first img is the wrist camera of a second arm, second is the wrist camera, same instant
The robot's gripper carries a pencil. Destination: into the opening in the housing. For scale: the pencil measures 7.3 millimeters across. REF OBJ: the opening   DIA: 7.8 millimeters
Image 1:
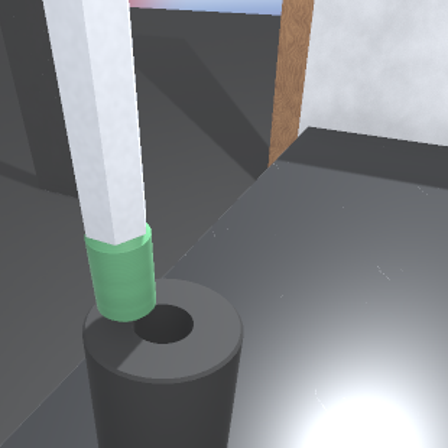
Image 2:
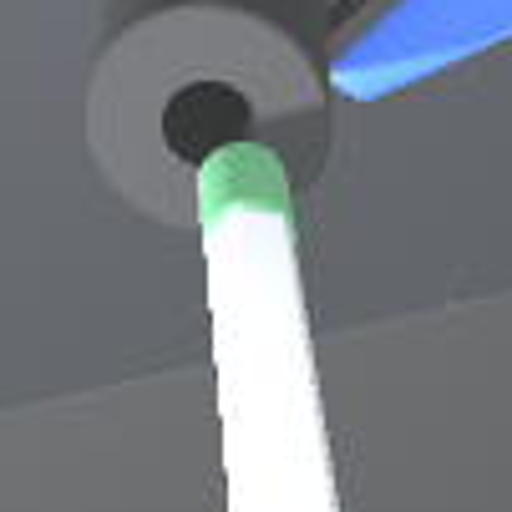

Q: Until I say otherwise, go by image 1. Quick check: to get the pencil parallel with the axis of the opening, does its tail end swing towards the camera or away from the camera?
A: Away
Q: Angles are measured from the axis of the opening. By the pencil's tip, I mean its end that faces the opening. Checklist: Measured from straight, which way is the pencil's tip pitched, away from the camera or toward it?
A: The tip is pitched 3° away from the camera.
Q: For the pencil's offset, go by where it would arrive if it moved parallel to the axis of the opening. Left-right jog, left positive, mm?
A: -4.4 mm
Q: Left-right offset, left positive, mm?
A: 4.4 mm
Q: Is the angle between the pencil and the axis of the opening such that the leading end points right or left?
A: Right
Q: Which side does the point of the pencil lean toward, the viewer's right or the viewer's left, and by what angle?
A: The viewer's right, 3°
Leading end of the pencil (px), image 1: [127, 307]
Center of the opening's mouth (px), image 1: [162, 323]
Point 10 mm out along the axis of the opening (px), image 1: [162, 254]
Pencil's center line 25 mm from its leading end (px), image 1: [99, 94]
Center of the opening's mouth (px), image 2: [209, 125]
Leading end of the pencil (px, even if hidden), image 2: [241, 177]
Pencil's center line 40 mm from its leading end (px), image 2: [279, 461]
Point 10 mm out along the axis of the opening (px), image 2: [206, 183]
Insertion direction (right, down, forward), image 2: [-0.05, -0.67, 0.74]
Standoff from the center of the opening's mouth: 1.9 mm
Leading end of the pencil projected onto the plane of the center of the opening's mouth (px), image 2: [241, 166]
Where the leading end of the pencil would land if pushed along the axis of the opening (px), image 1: [128, 319]
